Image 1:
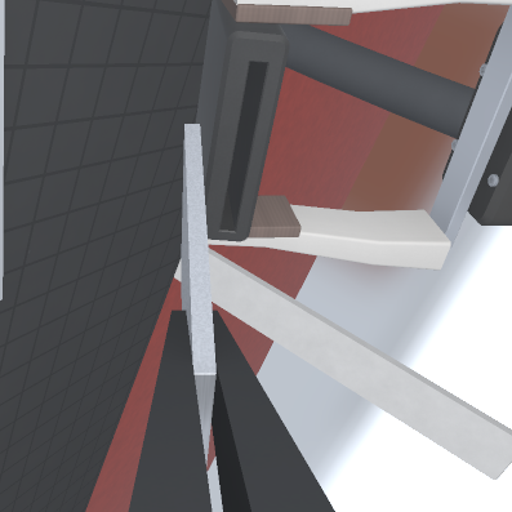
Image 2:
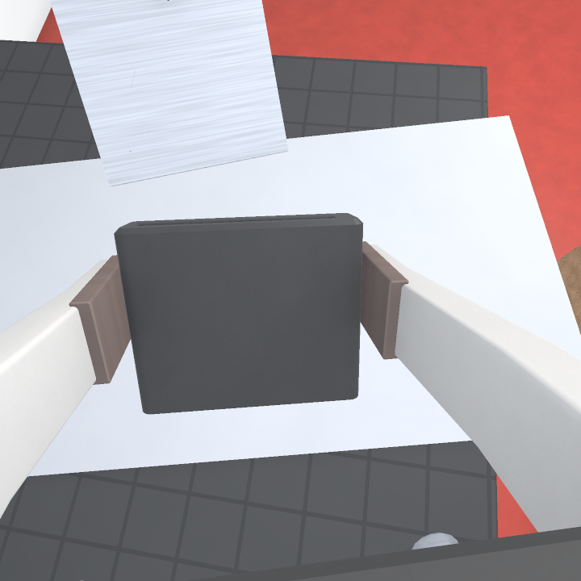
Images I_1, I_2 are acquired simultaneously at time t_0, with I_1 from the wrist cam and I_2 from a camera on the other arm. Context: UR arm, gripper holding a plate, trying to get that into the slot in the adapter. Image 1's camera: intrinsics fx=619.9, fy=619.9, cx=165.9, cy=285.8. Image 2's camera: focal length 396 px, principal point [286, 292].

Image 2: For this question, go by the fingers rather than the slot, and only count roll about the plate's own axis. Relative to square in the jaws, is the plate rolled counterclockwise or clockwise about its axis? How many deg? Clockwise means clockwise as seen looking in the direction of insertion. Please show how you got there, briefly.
Across its leading end, its midline runs from [111, 186] to [287, 151]
Square in the fingers, that would run from [111, 186] to [287, 151]
So it's rolled about 0°
Answer: 0°

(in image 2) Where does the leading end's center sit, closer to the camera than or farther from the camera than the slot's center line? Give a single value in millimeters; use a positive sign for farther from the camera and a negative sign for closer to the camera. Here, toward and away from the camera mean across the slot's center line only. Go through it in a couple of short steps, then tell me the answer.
Image 2: leading end at [201, 168], slot at [236, 220]
Image 1: leading end at [189, 204], slot at [241, 154]
Let g be the gap along the axis, d the offset away from image 2's camera, and s the offset to the right in image 2
s ≈ -10.7 mm
In image 2 it looks 19.4 mm out along the axis: 0.99 g + 0.12 d = 19.4
In image 1 it looks -21.5 mm across the axis (right is positive): -0.96 d + 0.29 s = -21.5
Solving: g = 17.3 mm, d = 19.2 mm
Answer: +19.2

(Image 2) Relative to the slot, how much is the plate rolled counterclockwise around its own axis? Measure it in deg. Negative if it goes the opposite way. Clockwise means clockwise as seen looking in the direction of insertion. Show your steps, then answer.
Across its leading end, its midline runs from [111, 186] to [287, 151]
Matched to the slot, that would run from [114, 186] to [288, 151]
So it's rolled about 6° counterclockwise
Answer: +6
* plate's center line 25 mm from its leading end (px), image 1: [191, 254]
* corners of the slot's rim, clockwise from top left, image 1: [250, 62], [268, 63], [234, 231], [220, 230]
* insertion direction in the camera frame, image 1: [-0.01, -0.62, 0.78]
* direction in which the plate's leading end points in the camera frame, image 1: [0.00, -0.74, 0.68]
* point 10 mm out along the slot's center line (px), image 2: [234, 190]
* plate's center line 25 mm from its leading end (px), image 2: [183, 94]
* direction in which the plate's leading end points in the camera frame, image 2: [0.19, 0.93, 0.32]
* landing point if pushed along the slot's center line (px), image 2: [206, 215]
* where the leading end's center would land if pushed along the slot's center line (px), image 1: [187, 180]
